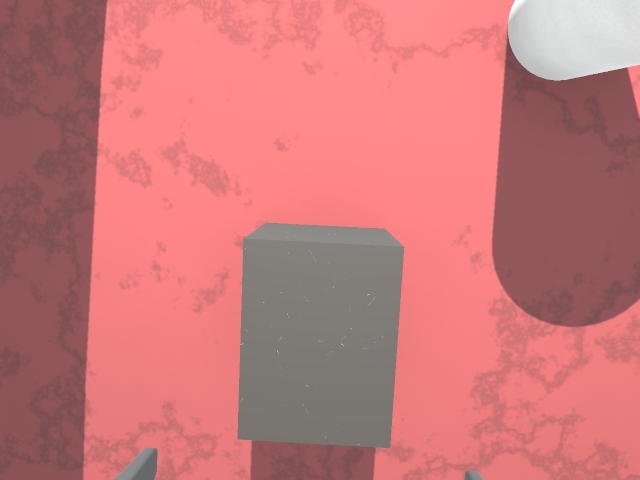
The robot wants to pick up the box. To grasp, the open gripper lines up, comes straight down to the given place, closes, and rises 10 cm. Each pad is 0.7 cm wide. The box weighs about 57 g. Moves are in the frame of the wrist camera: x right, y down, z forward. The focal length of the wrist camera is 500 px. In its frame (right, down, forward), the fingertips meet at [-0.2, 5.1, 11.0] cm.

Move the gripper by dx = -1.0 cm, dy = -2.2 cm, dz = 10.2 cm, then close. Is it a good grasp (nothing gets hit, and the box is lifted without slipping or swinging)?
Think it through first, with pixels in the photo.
Open fingertips: [211, 303] and [370, 314]
Their height above the table: 1.8 cm
Way in: a finger hits the box at [380, 355].
Answer: No.

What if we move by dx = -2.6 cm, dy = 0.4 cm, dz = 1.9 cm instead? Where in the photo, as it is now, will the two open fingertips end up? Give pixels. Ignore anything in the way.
[80, 444] and [342, 463]
